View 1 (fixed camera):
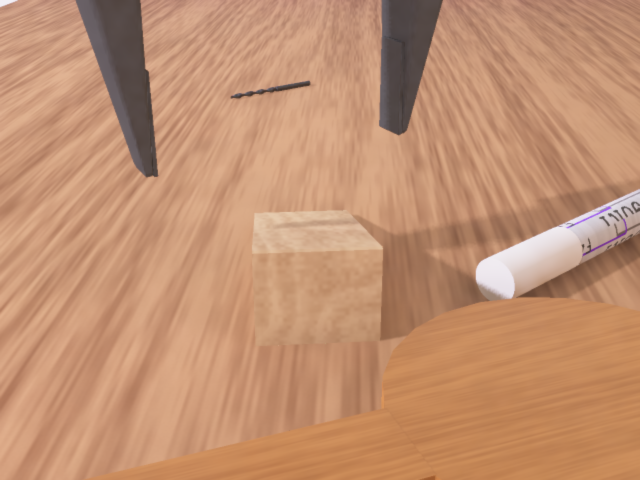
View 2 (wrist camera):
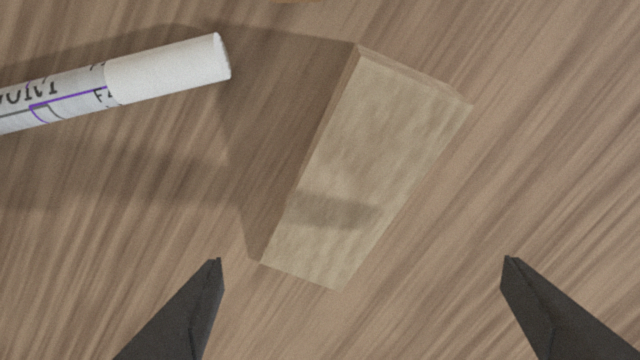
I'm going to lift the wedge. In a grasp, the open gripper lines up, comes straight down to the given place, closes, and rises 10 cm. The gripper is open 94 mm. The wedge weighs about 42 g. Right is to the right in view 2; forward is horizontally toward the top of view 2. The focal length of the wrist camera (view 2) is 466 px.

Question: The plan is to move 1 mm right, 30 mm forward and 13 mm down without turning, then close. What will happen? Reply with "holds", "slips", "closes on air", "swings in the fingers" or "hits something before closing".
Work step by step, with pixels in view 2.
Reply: Open fingertips: (225, 177) and (505, 174)
Their height above the table: 30 mm
Way in: clear.
Between the pads: nothing. They close 4 mm short of it.
Answer: closes on air
